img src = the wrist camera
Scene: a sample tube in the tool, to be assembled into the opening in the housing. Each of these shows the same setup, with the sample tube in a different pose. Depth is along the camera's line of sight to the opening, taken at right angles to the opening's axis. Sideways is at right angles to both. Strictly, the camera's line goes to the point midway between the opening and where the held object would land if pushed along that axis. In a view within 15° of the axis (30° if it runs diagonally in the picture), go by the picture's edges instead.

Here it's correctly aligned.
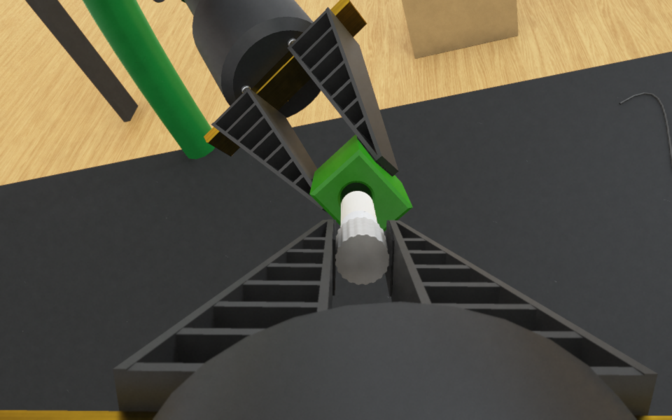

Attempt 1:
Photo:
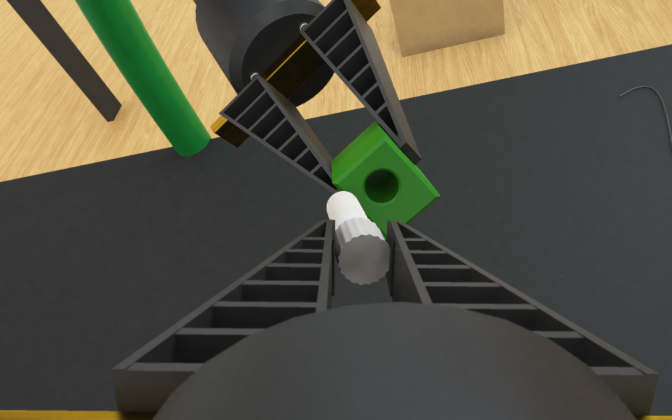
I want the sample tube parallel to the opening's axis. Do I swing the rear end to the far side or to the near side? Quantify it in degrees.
Near side, 1 deg

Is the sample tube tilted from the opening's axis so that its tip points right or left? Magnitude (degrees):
Left, 5 deg
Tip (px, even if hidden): [342, 206]

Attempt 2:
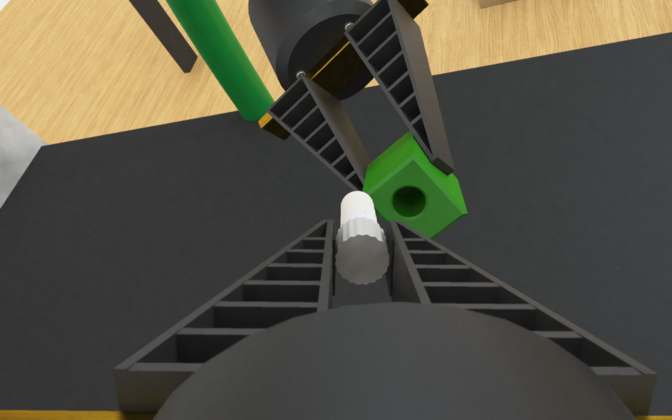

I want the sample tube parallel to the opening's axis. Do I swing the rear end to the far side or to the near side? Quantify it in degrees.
Far side, 6 deg

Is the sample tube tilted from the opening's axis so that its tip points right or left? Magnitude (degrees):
Left, 6 deg
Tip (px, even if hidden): [357, 206]

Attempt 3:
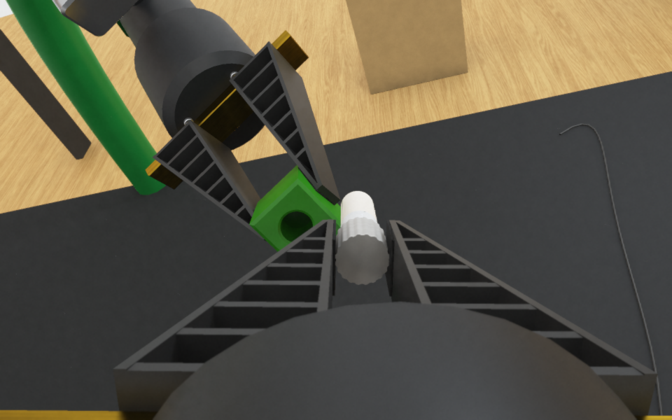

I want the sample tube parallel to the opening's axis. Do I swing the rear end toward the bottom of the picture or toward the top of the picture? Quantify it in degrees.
Up, 4 deg

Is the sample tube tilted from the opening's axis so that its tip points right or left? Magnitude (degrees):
Right, 5 deg
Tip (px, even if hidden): [357, 206]

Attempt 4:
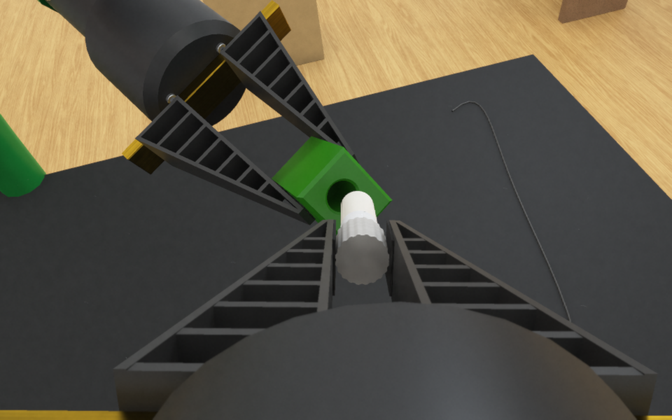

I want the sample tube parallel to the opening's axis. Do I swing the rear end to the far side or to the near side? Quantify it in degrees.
Far side, 17 deg

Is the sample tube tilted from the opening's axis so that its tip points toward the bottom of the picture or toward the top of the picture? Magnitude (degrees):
Up, 14 deg
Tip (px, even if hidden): [357, 206]

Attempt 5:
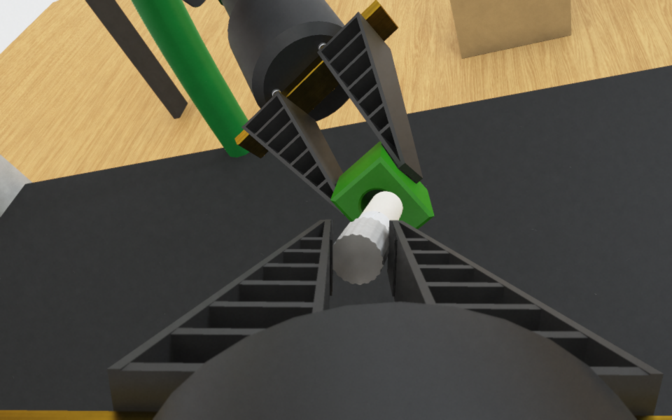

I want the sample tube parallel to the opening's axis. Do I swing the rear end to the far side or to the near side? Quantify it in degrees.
0 deg

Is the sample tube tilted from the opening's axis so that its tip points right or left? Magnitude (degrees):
Right, 9 deg
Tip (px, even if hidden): [386, 206]

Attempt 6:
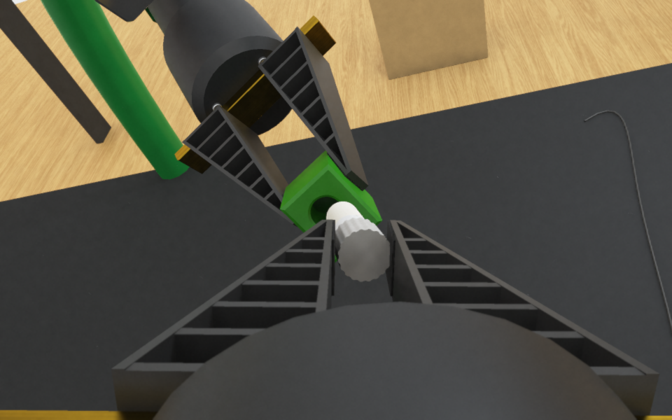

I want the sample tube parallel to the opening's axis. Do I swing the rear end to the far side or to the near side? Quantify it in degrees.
Far side, 3 deg

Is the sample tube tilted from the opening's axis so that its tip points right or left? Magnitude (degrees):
Left, 5 deg
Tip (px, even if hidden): [342, 217]
